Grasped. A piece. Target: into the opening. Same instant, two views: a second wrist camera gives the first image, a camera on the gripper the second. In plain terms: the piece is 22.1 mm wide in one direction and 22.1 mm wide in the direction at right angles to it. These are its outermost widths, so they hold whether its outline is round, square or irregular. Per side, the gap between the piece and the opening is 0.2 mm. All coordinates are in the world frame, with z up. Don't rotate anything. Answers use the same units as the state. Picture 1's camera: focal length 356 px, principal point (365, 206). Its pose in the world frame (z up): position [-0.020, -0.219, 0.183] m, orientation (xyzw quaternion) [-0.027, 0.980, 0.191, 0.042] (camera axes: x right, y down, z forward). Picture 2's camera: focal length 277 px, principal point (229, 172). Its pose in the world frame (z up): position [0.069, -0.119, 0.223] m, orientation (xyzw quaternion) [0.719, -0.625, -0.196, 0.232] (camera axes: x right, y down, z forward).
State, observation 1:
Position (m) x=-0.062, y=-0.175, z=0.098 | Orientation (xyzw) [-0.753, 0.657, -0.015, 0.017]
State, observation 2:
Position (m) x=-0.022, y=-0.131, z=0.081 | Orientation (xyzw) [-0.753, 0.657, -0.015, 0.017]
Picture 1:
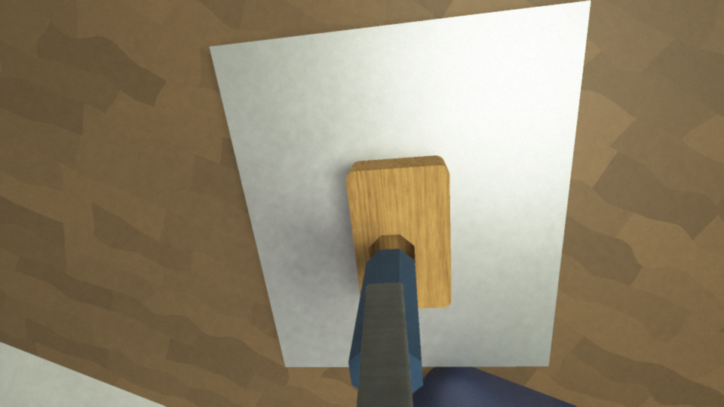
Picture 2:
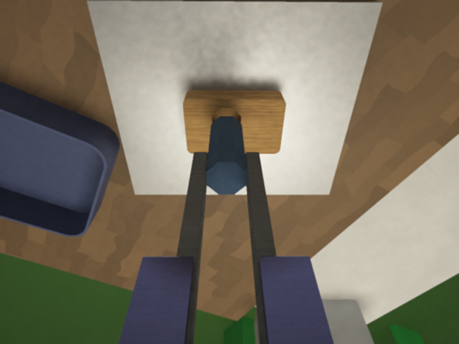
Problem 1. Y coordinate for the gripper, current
-0.131 m
